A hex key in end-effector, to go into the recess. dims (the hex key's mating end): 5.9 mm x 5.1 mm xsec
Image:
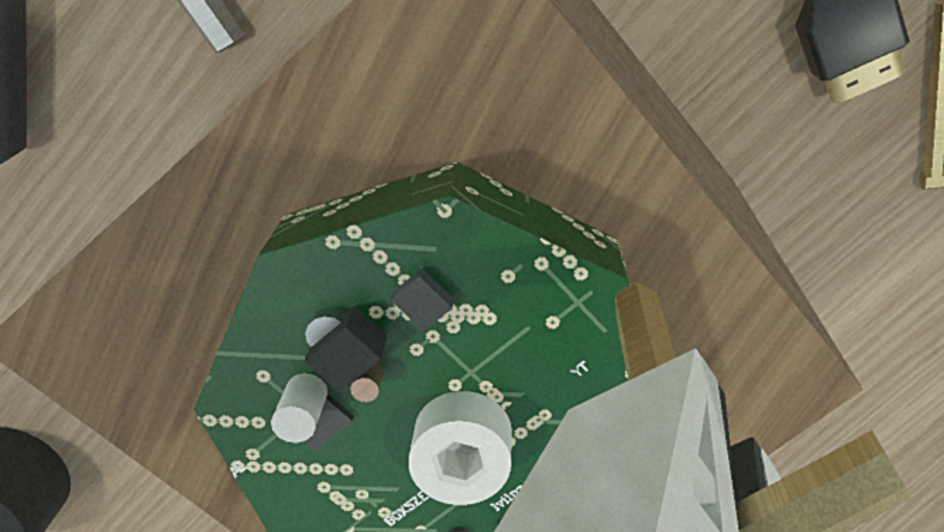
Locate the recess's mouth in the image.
[460, 463]
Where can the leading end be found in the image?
[635, 302]
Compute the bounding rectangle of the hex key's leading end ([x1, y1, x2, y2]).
[615, 282, 656, 322]
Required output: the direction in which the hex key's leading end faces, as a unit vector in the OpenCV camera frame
[-0.11, -0.45, 0.89]
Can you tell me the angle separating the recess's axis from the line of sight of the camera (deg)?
35°
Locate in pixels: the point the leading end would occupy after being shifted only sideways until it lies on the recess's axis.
[457, 492]
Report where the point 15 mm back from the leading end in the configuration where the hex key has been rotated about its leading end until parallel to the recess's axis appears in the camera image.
[649, 360]
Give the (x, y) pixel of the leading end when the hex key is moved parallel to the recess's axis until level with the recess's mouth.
[630, 280]
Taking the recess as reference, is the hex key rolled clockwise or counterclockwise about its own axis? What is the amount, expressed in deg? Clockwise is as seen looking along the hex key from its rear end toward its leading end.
clockwise, 7°
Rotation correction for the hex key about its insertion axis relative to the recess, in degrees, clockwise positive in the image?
-7
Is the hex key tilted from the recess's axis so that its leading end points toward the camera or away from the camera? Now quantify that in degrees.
0°
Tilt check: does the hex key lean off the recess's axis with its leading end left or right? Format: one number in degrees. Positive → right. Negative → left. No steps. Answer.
0
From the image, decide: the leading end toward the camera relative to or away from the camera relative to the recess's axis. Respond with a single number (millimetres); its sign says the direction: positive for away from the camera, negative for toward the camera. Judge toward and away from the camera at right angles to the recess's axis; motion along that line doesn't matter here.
-27.7
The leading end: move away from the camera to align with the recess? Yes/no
yes
